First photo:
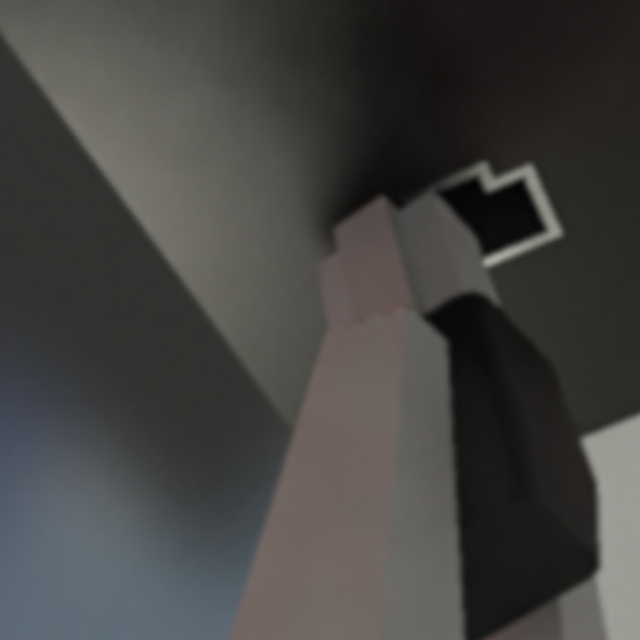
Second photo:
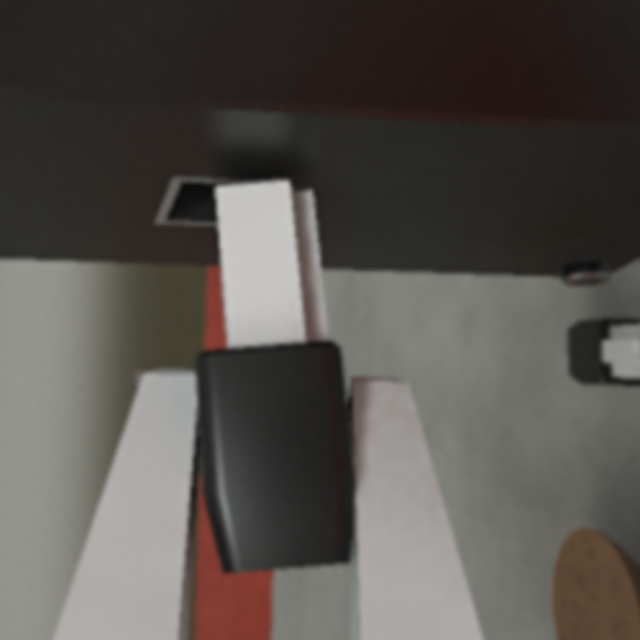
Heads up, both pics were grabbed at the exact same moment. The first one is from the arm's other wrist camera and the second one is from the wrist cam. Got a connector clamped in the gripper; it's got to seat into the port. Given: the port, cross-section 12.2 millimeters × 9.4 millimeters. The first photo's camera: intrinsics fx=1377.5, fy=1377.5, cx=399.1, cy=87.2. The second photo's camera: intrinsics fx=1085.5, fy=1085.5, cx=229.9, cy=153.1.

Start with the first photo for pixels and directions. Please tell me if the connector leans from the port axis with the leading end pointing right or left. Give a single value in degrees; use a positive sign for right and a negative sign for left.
0
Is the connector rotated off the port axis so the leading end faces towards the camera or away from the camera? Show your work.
Leading end at (395, 249)
30 mm back along its center line: (476, 546)
If it were straight, that would be at (484, 561)
The difference has a component of 15.6 px towards the camera
At about 8.79 px/mm, that's 15.6 / 8.79 = 1.8 mm
Its back end leans asin(1.8 / 30) = 3° that way, so its leading end points away from the camera
=> away
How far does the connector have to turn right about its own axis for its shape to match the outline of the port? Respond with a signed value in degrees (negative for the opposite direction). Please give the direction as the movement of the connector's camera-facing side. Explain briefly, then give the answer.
Across its leading end, its midline runs from (339, 285) to (453, 211)
Matched to the port, that would run from (331, 276) to (460, 221)
So it's rolled about 12° left
=> +12
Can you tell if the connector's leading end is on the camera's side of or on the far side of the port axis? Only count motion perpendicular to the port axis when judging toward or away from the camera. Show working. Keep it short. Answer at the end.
The first photo: leading end at (395, 249), port at (470, 232)
The second photo: leading end at (253, 201), port at (208, 203)
Let g be the gap along the axis, d the offset away from the first photo's camera, and s the offset to the right in the first photo
s ≈ -6.3 mm
In the first photo it looks -0.7 mm out along the axis: 0.71 g + 0.71 d + 0.03 s = -0.7
In the second photo it looks -0.1 mm out along the axis: 0.95 g - 0.1 d + 0.31 s = -0.1
Solving: g = 1.7 mm, d = -2.4 mm
=> camera's side
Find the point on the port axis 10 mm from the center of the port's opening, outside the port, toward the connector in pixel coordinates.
(499, 317)
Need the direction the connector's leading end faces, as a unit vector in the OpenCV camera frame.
[-0.18, -0.55, 0.82]
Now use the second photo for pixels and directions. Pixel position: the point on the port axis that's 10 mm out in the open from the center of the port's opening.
(209, 301)
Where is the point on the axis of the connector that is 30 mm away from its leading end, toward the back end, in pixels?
(283, 535)
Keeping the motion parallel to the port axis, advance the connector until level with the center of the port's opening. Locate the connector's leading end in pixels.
(252, 184)
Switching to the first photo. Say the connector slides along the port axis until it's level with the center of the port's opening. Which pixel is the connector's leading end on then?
(391, 235)
